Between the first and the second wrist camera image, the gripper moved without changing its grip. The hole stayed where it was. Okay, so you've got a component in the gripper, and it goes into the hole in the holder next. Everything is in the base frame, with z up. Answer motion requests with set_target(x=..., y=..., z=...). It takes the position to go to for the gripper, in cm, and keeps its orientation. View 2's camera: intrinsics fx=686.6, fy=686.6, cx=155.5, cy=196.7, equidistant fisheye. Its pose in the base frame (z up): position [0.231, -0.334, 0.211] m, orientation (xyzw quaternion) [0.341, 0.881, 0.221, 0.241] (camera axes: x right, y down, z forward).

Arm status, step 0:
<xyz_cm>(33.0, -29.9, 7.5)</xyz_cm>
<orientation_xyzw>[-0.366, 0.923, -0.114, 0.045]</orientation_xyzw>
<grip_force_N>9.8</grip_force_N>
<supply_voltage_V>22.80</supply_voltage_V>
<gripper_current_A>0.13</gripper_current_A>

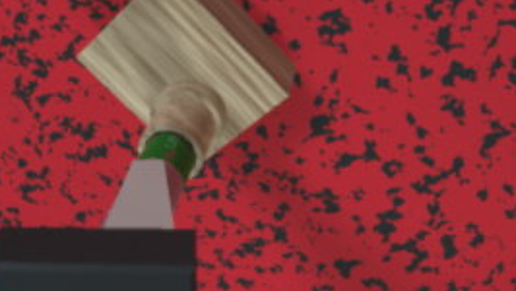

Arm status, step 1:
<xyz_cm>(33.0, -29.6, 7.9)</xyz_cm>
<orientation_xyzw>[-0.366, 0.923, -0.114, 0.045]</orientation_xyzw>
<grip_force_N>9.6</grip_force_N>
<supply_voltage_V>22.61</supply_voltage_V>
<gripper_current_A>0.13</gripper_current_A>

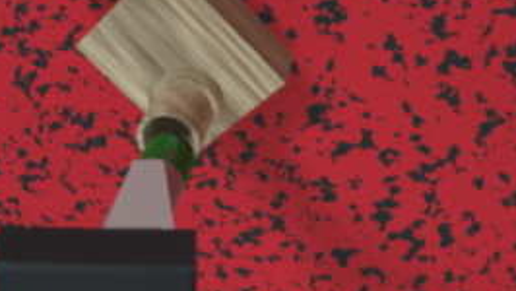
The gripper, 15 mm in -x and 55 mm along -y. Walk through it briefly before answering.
Now at (33.0, -29.6, 7.9)
Move by (-1.5, -5.5, 0.0)
x: 33.0 - 1.5 = 31.5
y: -29.6 - 5.5 = -35.1
z: 7.9 + 0.0 = 7.9
Final answer: set_target(x=31.5, y=-35.1, z=7.9)

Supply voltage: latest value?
22.61 V

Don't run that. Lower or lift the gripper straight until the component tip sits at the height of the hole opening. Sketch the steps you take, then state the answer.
Now at (33.0, -29.6, 7.9)
Move by (0.0, 0.0, -0.7)
x: 33.0 + 0.0 = 33.0
y: -29.6 + 0.0 = -29.6
z: 7.9 - 0.7 = 7.2
Final answer: set_target(x=33.0, y=-29.6, z=7.2)

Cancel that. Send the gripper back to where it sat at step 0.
set_target(x=33.0, y=-29.9, z=7.5)
